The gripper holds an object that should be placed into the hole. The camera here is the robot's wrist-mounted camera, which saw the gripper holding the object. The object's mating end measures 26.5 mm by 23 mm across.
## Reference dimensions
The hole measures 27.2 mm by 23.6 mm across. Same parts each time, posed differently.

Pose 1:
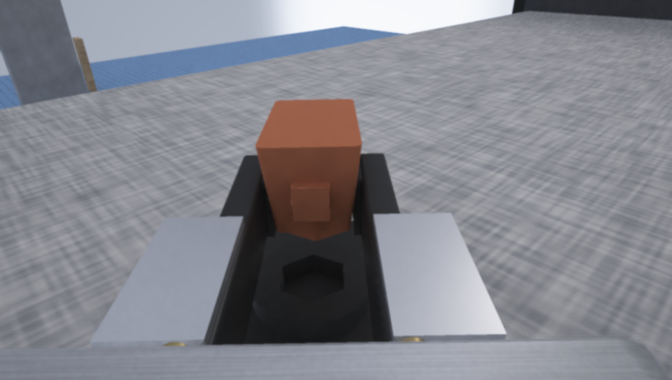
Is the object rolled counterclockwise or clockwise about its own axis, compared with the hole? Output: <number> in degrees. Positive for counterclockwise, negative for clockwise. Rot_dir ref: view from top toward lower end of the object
-1
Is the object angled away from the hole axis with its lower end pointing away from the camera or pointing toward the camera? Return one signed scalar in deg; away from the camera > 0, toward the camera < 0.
-2
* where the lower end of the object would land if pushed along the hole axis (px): [318, 282]
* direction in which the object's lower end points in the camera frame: [0.02, 0.90, 0.44]
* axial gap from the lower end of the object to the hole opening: 25.2 mm

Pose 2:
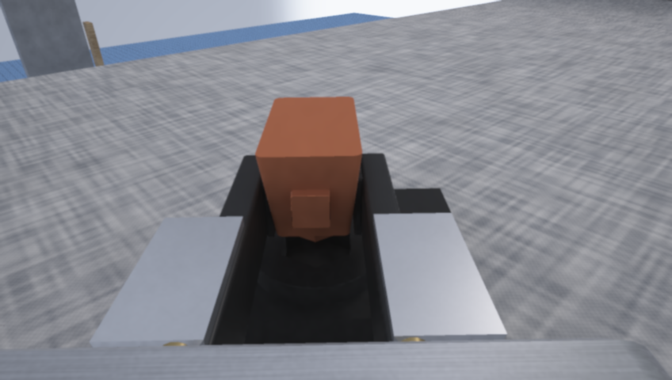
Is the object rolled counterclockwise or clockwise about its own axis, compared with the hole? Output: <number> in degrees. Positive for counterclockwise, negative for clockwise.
0
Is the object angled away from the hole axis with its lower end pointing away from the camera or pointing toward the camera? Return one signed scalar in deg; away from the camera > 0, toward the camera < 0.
0
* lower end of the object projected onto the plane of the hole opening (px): [316, 241]
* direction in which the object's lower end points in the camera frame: [0.01, 0.87, 0.50]
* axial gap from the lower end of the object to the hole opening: 7.4 mm

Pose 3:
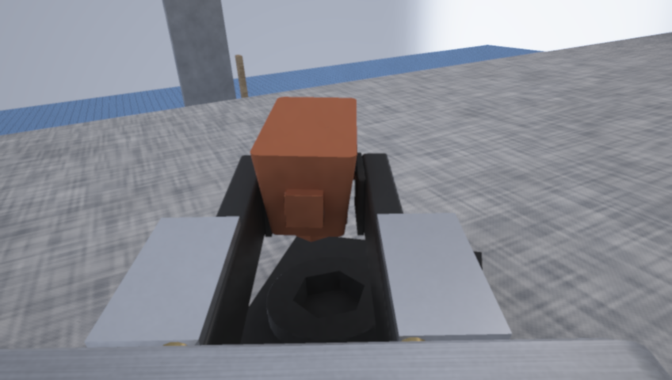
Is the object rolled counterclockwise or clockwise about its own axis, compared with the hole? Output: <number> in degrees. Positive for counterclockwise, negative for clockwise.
14
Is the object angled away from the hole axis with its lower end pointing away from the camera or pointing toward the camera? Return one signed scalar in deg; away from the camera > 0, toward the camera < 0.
4
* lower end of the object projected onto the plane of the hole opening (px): [319, 291]
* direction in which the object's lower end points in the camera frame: [0.00, 0.87, 0.50]
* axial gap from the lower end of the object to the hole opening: 28.6 mm

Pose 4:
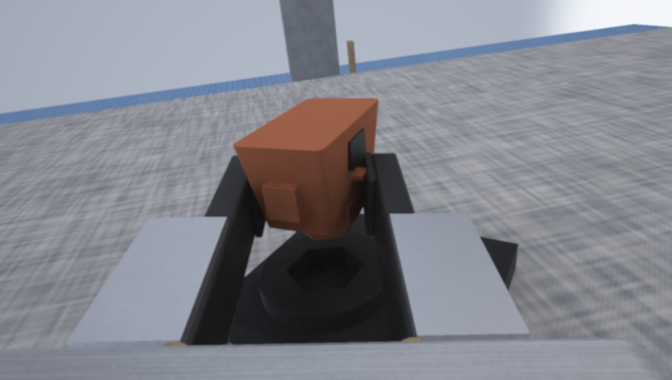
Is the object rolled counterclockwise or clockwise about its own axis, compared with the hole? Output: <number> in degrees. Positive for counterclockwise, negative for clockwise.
8
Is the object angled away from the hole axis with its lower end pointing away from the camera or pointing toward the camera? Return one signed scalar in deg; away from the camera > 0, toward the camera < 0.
0
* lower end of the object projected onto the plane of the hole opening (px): [331, 260]
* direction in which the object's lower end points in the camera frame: [0.10, 0.89, 0.44]
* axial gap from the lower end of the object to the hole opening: 14.7 mm

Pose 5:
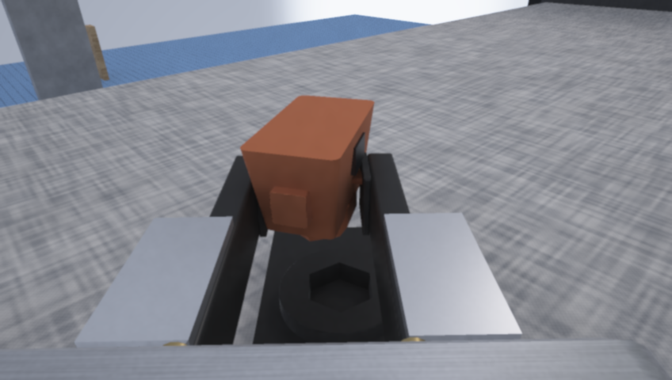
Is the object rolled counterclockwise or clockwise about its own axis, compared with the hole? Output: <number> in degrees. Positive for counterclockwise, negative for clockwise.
-16
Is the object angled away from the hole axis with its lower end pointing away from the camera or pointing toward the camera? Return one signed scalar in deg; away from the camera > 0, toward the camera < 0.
0
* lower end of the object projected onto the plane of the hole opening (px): [321, 289]
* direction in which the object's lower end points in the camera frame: [0.01, 0.87, 0.50]
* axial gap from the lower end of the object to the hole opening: 29.6 mm

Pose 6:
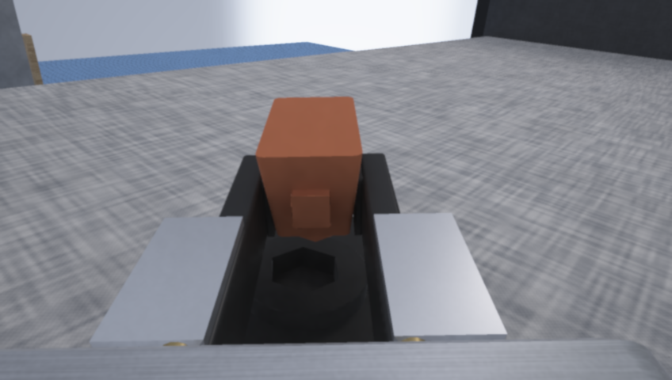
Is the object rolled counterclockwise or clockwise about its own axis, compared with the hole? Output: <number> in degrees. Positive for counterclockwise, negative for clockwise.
-5
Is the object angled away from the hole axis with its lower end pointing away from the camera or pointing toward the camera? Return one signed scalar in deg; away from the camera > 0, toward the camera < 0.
3
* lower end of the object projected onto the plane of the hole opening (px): [314, 268]
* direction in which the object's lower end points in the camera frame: [0.01, 0.87, 0.50]
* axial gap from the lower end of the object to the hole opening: 18.7 mm

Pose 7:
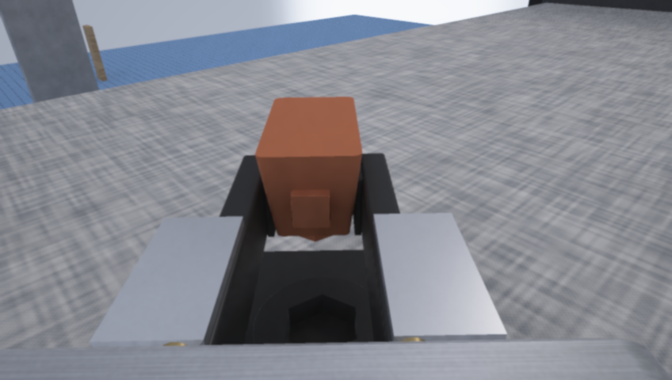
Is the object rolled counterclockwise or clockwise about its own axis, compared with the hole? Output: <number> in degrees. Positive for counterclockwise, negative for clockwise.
0
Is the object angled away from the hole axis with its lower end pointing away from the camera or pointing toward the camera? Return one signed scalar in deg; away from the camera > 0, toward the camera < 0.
0
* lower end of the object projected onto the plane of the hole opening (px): [318, 287]
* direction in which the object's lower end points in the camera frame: [0.01, 0.87, 0.50]
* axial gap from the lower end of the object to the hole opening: 28.5 mm
